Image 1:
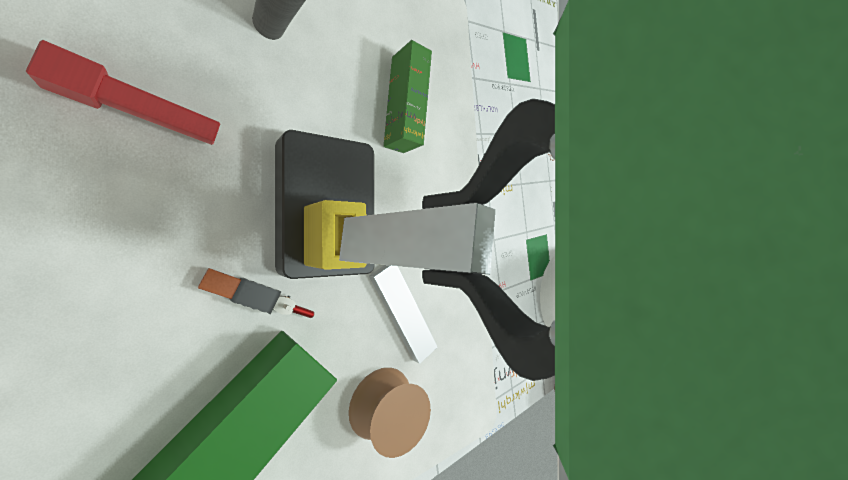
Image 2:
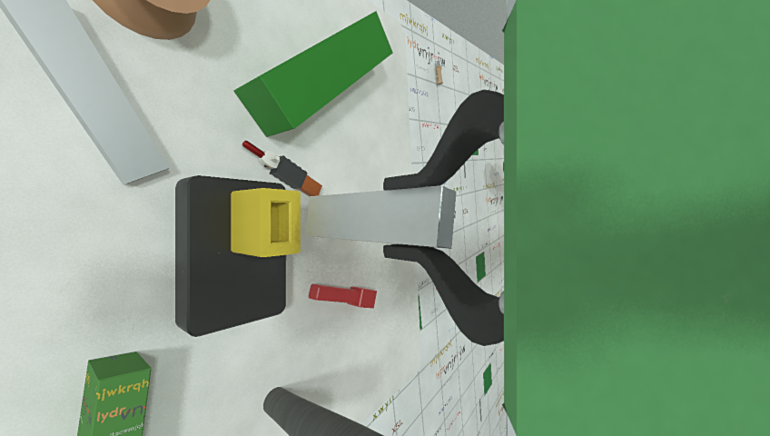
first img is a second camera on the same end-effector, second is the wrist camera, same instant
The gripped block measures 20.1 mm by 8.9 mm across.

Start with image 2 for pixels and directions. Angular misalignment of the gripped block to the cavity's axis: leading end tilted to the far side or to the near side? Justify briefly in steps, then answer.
If it were straight, the gripped block would be seen about 37° from end-on
It's seen about 32° from end-on
Its back end leans 37 - 32 = 5° to the near side, so its leading end points to the far side
So: far side
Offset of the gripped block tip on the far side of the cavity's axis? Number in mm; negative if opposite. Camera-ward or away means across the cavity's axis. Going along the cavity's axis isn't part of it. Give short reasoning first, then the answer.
Image 2: leading end at [314, 217], cavity at [281, 222]
Image 1: leading end at [350, 240], cavity at [345, 235]
Let g be the gap along the axis, d the offset away from image 2's camera, and s the offset downward in image 2
s ≈ -3.2 mm
In image 2 it looks 16.3 mm out along the axis: 0.52 g + 0.85 d + 0.01 s = 16.3
In image 1 it looks 2.2 mm out along the axis: 0.38 g - 0.92 d + 0.07 s = 2.2
Solving: g = 21.3 mm, d = 6.2 mm
So: 6.2
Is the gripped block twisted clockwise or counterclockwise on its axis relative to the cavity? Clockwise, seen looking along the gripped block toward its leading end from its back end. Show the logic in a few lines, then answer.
Across its leading end, its midline runs from [312, 236] to [317, 198]
Matched to the cavity, that would run from [314, 236] to [314, 197]
So it's rolled about 8° clockwise
So: clockwise
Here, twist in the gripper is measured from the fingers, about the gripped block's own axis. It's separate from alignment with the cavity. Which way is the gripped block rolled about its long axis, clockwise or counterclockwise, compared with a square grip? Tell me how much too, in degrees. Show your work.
Across its leading end, its midline runs from [312, 236] to [317, 198]
Square in the fingers, that would run from [314, 236] to [314, 197]
So it's rolled about 8° clockwise
So: 8° clockwise
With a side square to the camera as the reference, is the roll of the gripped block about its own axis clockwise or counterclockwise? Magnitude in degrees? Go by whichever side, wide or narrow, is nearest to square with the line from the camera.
8° clockwise
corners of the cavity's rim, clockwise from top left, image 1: [335, 214], [354, 215], [354, 255], [335, 255]
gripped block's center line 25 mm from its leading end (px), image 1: [379, 240]
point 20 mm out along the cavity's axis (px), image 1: [361, 234]
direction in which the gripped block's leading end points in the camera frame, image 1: [-0.66, 0.00, 0.75]
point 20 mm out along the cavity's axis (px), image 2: [303, 223]
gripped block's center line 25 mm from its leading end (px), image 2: [344, 217]
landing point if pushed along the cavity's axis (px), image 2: [291, 216]
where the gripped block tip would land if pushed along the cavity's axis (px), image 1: [333, 240]
